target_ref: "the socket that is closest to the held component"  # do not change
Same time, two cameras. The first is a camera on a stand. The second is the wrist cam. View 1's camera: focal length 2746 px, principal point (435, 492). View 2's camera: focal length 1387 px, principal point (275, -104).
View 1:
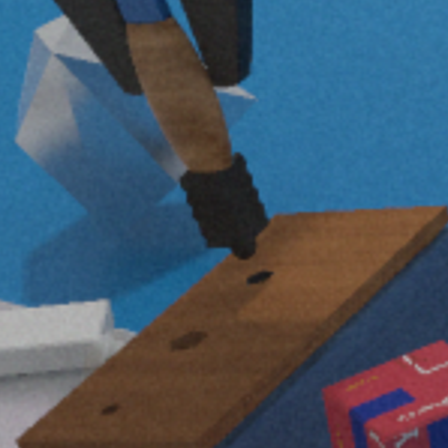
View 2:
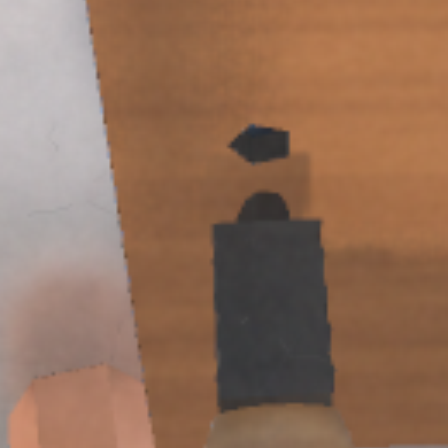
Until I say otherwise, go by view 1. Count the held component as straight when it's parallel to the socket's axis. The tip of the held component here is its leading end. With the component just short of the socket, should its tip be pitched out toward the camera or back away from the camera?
Out toward the camera
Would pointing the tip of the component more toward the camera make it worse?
No
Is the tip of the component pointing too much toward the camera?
No
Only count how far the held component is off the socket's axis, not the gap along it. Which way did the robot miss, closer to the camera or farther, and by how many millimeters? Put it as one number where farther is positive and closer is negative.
-1.0 mm
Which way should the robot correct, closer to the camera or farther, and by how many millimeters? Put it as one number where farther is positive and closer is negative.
+1.0 mm
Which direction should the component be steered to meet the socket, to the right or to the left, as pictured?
It should be steered to the right.
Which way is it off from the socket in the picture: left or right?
Left
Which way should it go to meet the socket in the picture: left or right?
Right
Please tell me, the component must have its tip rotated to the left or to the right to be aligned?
To the left.
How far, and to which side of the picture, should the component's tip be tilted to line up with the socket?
2° to the left
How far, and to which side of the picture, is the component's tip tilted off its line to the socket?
2° to the right
